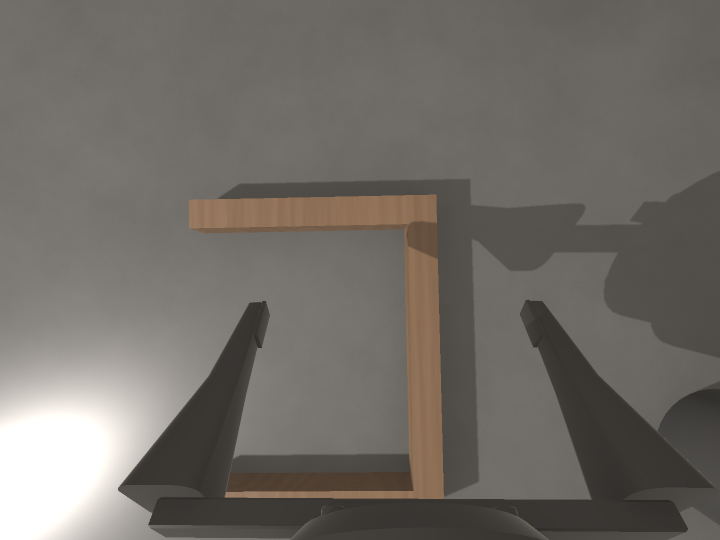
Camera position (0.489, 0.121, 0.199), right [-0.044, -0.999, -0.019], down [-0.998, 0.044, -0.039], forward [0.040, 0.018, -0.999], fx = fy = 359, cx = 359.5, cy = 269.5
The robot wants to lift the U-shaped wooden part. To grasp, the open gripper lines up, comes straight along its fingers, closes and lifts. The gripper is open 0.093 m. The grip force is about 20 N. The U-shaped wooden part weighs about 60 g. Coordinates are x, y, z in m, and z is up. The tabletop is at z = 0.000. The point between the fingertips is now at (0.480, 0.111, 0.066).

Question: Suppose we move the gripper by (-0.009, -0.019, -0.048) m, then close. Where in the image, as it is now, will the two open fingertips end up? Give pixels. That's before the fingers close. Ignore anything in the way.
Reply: (333, 317) and (520, 316)

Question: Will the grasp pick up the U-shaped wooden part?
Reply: Yes.

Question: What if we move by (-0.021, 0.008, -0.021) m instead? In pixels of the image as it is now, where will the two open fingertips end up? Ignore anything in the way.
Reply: (265, 354) and (484, 353)

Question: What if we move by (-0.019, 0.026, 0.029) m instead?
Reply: (154, 382) and (479, 382)

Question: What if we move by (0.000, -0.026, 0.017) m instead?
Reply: (335, 307) and (630, 306)

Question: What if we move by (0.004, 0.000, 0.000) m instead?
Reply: (267, 297) and (521, 295)

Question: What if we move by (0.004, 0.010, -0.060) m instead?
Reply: (280, 293) and (454, 292)

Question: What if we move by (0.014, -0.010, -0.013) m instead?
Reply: (301, 270) and (531, 269)

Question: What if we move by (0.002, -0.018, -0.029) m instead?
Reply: (325, 297) and (533, 296)
